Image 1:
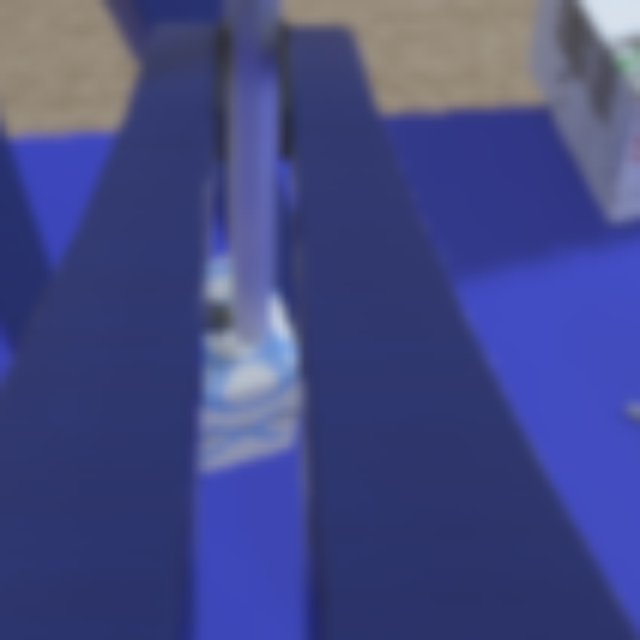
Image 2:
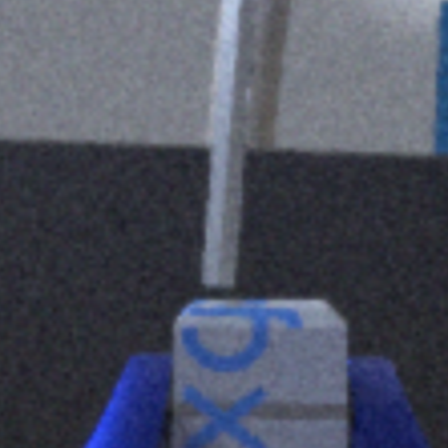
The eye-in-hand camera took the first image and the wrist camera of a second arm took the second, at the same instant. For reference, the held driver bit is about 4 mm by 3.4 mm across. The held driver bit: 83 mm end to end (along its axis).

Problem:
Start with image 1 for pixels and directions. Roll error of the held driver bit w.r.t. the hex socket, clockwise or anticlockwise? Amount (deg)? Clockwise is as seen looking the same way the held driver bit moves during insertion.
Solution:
Unclear from this view: somewhere between 11 deg clockwise and 27 deg anticlockwise. I'd look again from closer, or from another side.
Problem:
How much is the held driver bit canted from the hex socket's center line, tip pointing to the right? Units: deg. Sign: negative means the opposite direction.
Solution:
3
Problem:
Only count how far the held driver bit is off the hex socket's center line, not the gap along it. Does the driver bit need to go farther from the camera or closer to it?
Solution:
Farther from the camera, by 1.8 mm.
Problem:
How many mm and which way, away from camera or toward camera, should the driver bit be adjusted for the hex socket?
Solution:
1.8 mm away from the camera.
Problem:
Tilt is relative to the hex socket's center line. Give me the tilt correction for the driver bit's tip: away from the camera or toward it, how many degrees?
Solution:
Toward the camera, 2°
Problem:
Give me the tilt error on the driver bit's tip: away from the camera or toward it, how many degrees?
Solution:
Away from the camera, 2°
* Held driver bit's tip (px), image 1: (251, 330)
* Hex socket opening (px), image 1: (214, 317)
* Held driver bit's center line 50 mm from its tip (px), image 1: (253, 23)
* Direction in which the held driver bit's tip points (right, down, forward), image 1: [-0.01, 0.63, 0.77]
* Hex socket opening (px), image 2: (241, 304)
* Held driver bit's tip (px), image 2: (218, 285)
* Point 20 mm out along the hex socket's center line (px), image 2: (243, 118)
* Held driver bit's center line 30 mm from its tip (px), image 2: (239, 13)
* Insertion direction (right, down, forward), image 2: [-0.01, 1.00, 0.02]
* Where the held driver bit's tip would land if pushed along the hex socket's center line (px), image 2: (218, 301)
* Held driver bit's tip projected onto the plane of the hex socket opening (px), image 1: (250, 339)
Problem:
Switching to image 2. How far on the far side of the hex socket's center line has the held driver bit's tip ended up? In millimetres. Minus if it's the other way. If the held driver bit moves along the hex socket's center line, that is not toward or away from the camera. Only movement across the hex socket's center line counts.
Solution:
3.2
